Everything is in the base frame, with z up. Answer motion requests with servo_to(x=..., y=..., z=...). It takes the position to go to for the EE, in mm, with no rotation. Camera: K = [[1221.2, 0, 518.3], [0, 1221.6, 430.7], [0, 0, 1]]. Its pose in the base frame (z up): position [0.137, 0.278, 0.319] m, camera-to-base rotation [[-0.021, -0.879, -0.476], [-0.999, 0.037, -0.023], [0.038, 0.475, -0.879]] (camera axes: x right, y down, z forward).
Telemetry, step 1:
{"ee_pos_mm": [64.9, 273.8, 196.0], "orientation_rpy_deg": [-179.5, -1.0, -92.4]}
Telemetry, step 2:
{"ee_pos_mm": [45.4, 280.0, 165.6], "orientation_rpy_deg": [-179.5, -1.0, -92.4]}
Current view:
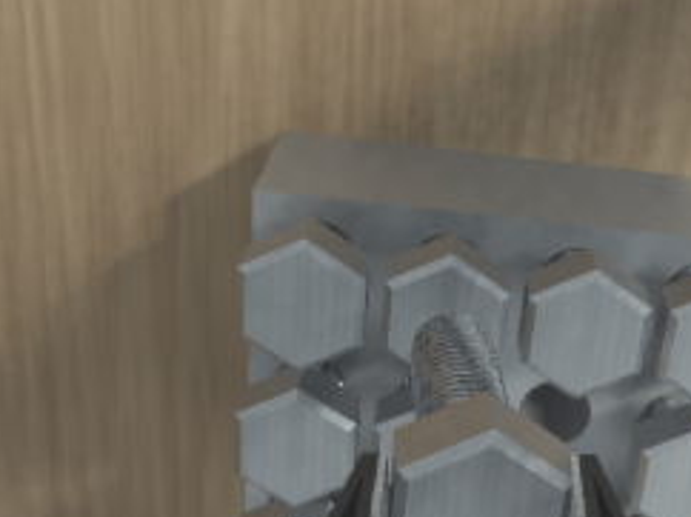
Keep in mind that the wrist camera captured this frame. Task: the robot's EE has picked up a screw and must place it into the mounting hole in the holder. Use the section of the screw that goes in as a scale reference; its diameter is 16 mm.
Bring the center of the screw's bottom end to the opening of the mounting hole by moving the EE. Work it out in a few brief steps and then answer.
Now at [45.4, 280.0, 165.6]
Move by [-38.2, -21.7, -45.6]
x: 45.4 - 38.2 = 7.2
y: 280.0 - 21.7 = 258.3
z: 165.6 - 45.6 = 120.0
Answer: servo_to(x=7.2, y=258.3, z=120.0)
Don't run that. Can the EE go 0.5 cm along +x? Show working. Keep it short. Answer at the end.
Now at [45.4, 280.0, 165.6]
Move by [5.0, 0.0, 0.0]
x: 45.4 + 5.0 = 50.4
y: 280.0 + 0.0 = 280.0
z: 165.6 + 0.0 = 165.6
Answer: servo_to(x=50.4, y=280.0, z=165.6)
